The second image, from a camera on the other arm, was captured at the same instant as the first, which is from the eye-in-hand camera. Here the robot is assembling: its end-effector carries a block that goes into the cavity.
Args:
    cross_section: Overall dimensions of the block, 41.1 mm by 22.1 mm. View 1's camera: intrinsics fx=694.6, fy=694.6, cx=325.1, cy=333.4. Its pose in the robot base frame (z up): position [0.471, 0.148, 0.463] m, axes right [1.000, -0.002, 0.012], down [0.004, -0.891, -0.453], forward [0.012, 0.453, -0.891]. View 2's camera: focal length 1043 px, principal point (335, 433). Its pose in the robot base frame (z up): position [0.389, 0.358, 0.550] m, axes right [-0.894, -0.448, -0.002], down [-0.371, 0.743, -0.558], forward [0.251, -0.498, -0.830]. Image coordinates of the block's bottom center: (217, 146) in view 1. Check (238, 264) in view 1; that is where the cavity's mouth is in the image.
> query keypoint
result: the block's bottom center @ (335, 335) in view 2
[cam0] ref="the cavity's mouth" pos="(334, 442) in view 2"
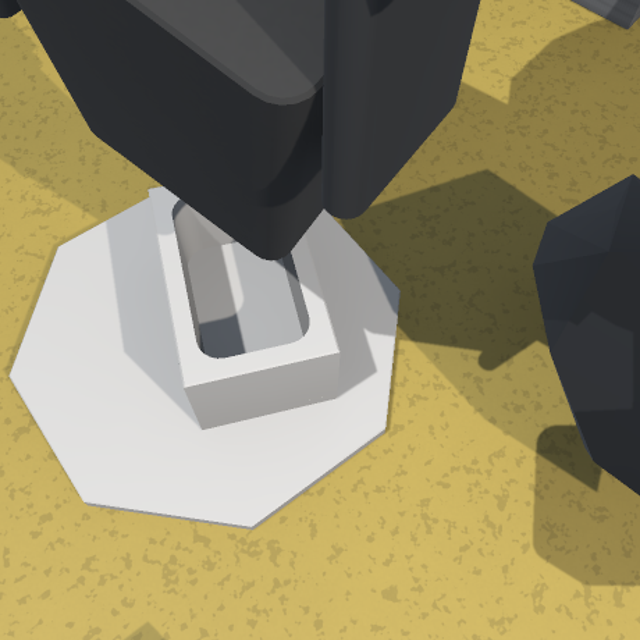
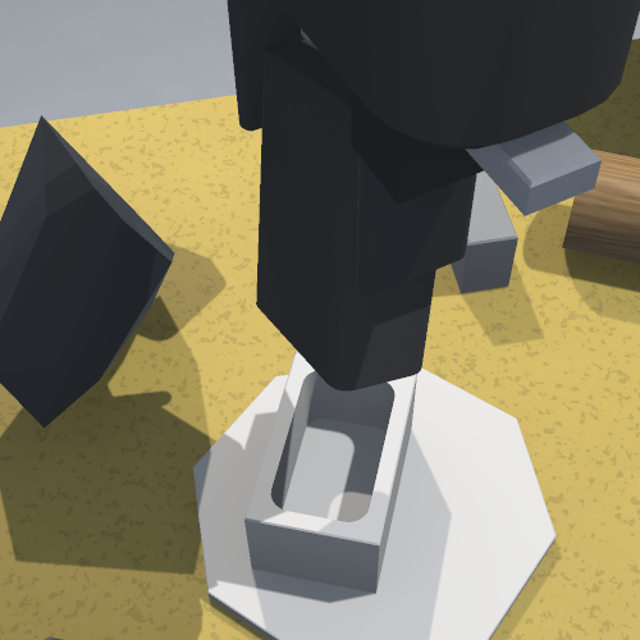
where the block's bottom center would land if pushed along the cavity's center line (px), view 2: (336, 435)
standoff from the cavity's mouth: 39.4 mm

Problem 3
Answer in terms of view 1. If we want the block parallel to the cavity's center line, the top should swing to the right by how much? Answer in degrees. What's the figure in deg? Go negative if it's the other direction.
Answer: -1

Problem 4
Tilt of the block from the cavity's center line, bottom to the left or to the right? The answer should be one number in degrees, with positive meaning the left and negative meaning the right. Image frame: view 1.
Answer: 1
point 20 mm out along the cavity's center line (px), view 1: (227, 208)
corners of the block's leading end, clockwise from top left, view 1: (161, 29), (350, 171), (275, 267), (80, 122)
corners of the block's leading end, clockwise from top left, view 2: (252, 301), (334, 284), (426, 372), (337, 394)
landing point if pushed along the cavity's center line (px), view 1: (240, 271)
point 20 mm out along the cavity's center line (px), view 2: (334, 394)

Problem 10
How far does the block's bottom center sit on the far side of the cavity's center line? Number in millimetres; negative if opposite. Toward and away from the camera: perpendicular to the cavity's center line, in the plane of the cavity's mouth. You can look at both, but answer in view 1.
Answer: -1.9

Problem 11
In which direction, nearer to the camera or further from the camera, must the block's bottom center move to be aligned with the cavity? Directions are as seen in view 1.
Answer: further

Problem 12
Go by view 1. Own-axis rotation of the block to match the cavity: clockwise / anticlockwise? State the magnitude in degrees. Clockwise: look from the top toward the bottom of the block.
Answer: clockwise, 40°
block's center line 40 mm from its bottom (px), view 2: (351, 159)

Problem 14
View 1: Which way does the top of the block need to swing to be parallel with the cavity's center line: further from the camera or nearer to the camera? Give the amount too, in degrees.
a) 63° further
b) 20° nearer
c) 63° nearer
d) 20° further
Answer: d

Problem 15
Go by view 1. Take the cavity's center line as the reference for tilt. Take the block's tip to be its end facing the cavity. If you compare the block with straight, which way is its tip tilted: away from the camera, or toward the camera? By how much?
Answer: Away from the camera, 20 degrees

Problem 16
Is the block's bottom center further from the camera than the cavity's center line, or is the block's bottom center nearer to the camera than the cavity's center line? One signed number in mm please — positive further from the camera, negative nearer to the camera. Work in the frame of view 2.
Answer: 1.9
